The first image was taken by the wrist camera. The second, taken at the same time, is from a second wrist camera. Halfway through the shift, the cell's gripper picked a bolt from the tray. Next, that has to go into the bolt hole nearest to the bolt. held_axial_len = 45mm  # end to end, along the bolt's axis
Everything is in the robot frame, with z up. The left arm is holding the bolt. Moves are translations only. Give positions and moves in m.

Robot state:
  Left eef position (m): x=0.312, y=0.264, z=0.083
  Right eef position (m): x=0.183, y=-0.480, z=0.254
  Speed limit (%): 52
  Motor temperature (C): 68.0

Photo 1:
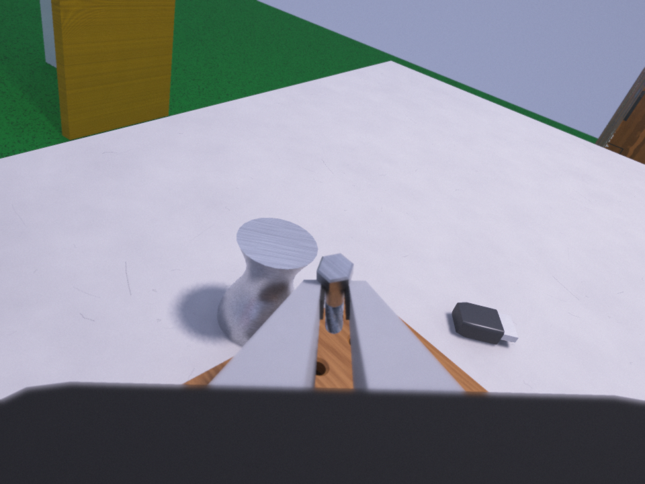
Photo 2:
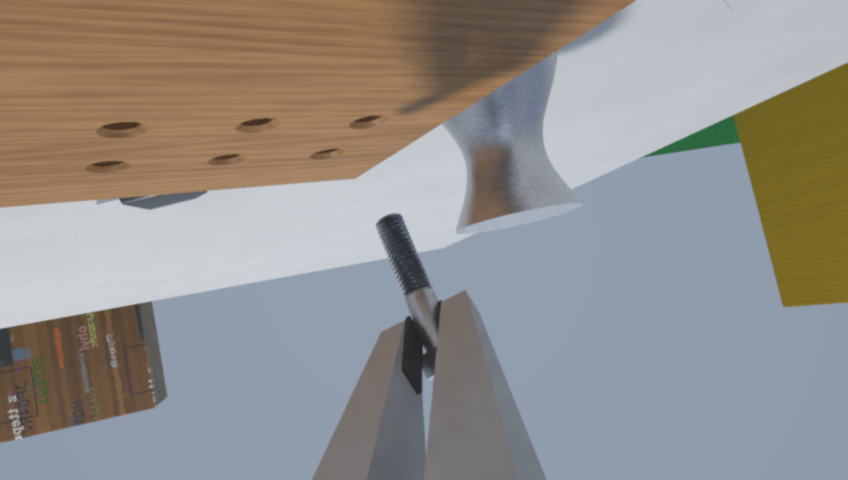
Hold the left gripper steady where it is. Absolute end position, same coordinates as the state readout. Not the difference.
x=0.312, y=0.264, z=0.083
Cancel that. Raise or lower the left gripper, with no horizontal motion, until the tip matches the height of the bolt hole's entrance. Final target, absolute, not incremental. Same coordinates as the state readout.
x=0.312, y=0.264, z=0.055
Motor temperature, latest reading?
68.0 C
